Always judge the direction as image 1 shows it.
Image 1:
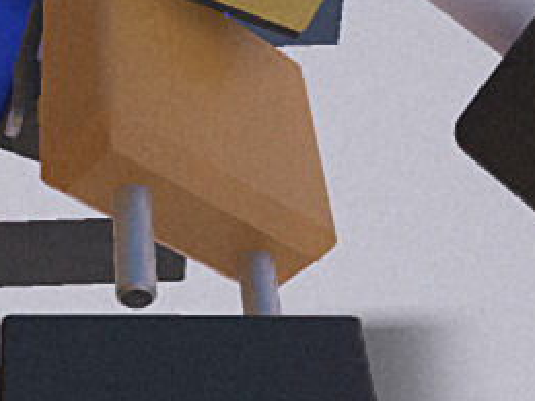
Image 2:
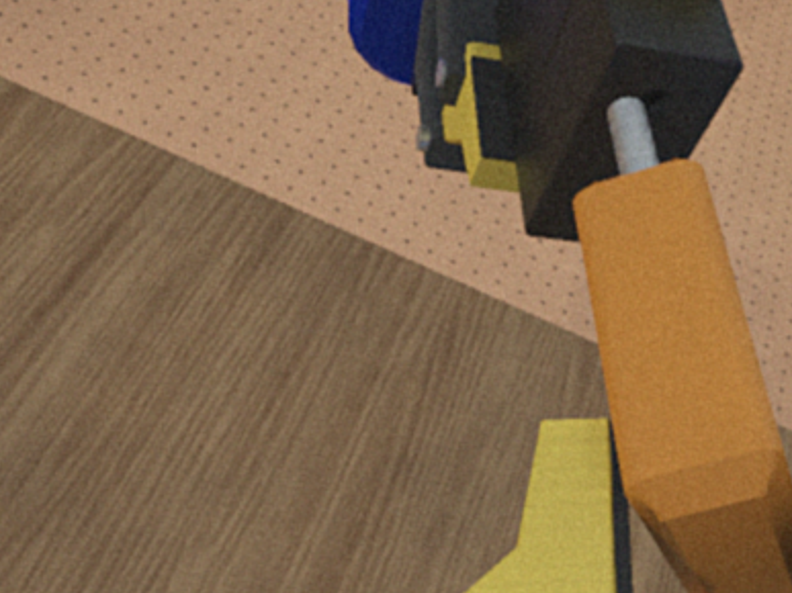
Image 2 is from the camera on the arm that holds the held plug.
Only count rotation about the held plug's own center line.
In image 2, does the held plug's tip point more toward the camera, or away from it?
Away

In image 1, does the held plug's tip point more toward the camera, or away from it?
Toward

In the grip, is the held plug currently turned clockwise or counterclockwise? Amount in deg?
Clockwise, 14°
